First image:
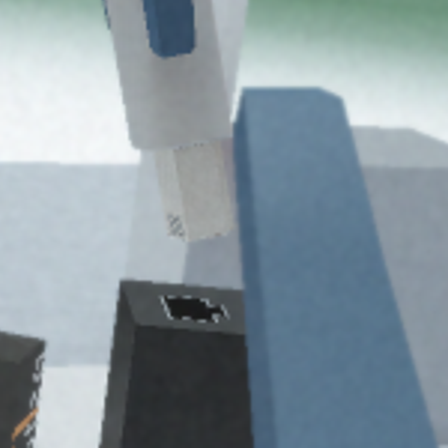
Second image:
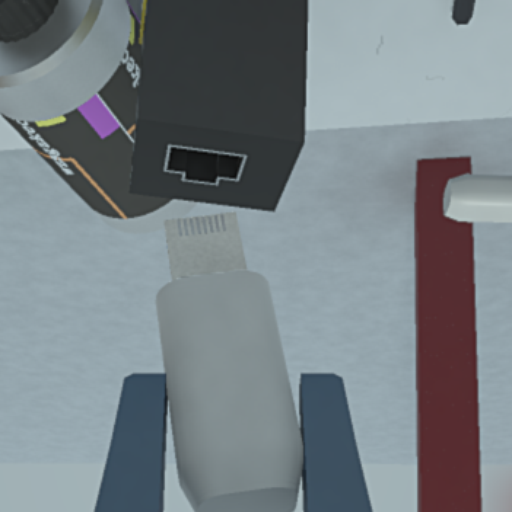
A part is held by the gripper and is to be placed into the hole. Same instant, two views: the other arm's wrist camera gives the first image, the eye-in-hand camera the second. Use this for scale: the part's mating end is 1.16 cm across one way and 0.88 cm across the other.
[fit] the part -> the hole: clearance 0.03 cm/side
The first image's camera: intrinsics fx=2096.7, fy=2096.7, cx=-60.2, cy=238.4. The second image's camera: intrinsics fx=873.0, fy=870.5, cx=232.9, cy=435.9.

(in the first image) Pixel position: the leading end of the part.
(197, 235)

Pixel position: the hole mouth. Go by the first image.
(188, 308)

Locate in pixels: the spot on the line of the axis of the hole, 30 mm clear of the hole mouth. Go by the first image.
(212, 127)

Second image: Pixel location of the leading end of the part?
(200, 229)

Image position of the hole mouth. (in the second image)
(204, 163)

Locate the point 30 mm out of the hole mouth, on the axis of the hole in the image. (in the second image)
(194, 330)

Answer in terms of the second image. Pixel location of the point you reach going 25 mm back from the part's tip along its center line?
(221, 354)

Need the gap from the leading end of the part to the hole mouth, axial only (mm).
12.3

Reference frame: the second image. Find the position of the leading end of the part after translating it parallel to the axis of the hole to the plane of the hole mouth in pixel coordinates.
(204, 162)

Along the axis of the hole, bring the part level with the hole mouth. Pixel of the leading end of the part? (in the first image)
(187, 308)

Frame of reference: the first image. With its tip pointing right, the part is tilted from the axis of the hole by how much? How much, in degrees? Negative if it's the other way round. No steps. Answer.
+17

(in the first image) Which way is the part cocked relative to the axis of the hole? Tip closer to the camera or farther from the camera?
Closer

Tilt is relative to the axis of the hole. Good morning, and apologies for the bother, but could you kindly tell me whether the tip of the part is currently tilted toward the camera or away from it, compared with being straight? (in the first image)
Toward

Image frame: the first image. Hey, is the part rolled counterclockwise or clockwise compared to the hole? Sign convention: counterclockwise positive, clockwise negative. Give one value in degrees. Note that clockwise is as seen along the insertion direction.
+10
